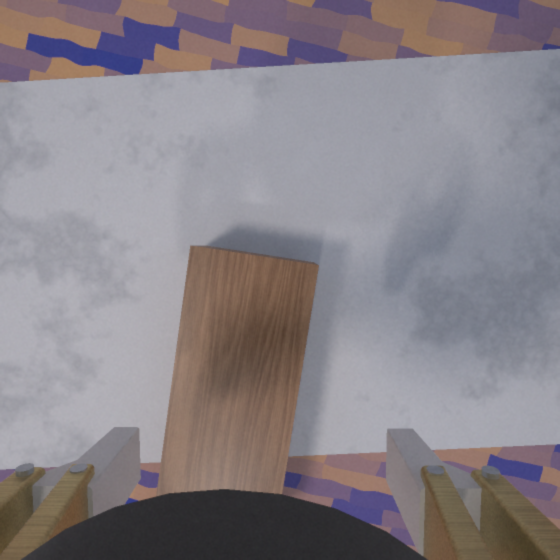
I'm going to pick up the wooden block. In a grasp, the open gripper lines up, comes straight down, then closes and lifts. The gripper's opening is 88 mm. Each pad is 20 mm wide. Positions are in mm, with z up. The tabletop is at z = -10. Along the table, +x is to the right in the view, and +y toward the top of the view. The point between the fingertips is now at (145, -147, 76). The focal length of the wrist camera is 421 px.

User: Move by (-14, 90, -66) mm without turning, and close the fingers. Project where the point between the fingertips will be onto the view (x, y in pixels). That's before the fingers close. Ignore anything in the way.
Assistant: (240, 213)

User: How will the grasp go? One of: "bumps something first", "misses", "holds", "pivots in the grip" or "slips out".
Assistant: misses

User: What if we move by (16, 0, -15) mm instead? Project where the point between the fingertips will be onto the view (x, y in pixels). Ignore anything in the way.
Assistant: (306, 436)

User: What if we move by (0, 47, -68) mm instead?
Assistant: (269, 299)

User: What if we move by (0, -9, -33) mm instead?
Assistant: (266, 436)
